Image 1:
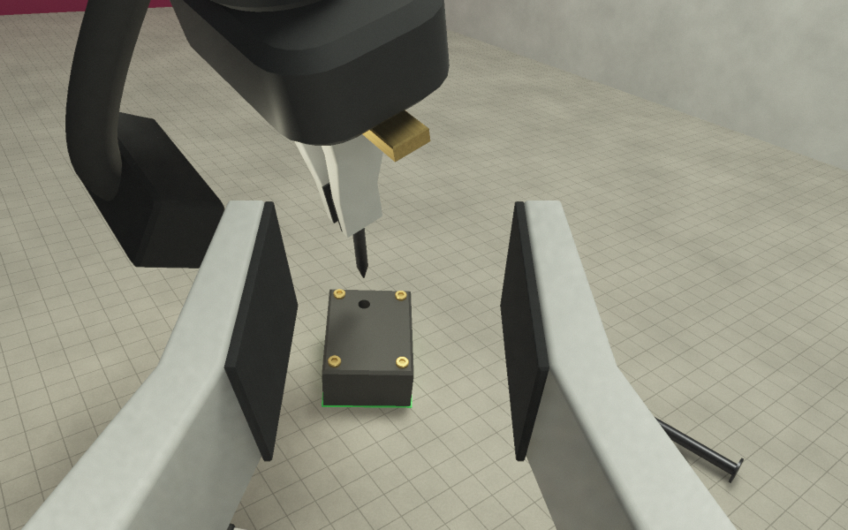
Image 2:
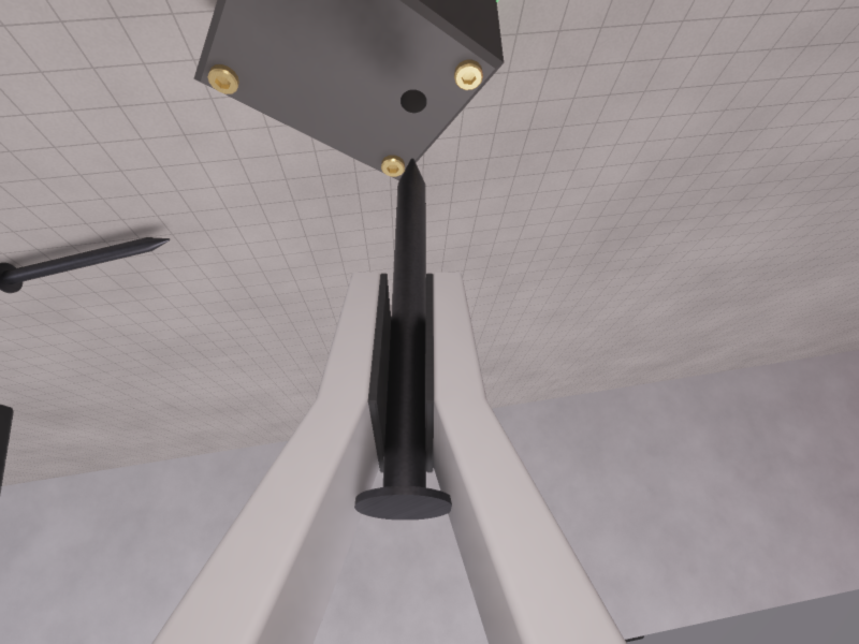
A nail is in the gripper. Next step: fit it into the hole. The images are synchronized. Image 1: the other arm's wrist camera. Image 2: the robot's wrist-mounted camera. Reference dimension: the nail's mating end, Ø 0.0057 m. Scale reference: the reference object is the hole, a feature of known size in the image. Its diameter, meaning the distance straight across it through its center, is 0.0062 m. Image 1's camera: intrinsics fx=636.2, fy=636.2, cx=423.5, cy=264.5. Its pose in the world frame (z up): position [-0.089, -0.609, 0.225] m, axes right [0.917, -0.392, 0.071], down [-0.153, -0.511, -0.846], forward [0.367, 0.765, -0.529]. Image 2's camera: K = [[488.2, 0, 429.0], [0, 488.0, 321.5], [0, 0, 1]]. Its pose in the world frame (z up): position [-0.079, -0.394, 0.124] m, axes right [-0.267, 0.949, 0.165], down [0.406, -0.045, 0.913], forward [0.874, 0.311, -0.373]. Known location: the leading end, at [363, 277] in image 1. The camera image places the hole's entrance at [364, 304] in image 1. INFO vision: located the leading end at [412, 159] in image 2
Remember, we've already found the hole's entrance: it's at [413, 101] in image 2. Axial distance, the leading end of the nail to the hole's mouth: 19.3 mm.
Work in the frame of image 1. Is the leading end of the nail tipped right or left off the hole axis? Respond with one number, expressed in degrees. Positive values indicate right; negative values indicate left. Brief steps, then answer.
Leading end at [363, 277]
20 mm back along its center line: [360, 248]
If it were straight, that would be at [364, 247]
The difference has a component of 3.8 px left
At about 2.16 px/mm, that's 3.8 / 2.16 = 1.8 mm
Its rear end leans asin(1.8 / 20) = 5° that way, so its leading end points right
Answer: 5
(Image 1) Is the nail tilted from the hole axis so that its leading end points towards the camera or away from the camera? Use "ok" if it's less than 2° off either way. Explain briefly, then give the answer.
Leading end at [363, 277]
20 mm back along its center line: [360, 248]
If it were straight, that would be at [364, 247]
The difference has a component of 1.6 px towards the camera
At about 1.45 px/mm, that's 1.6 / 1.45 = 1.1 mm
Its rear end leans asin(1.1 / 20) = 3° that way, so its leading end points away from the camera
Answer: Away
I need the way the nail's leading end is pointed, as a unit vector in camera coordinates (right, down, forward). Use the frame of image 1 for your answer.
[0.00, 0.68, 0.73]
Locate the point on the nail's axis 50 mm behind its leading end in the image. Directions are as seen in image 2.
[407, 369]
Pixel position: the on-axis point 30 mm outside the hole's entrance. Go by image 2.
[411, 200]
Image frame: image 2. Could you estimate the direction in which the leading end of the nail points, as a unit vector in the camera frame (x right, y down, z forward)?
[0.00, -0.82, 0.57]
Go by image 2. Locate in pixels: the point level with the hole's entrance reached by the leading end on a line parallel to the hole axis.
[413, 99]
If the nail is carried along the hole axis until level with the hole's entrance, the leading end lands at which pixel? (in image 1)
[363, 304]
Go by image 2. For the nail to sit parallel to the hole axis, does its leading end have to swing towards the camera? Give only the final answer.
Yes
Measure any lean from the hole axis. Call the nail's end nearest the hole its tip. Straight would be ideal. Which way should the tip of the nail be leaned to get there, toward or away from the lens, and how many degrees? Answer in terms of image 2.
Toward the lens, 6°
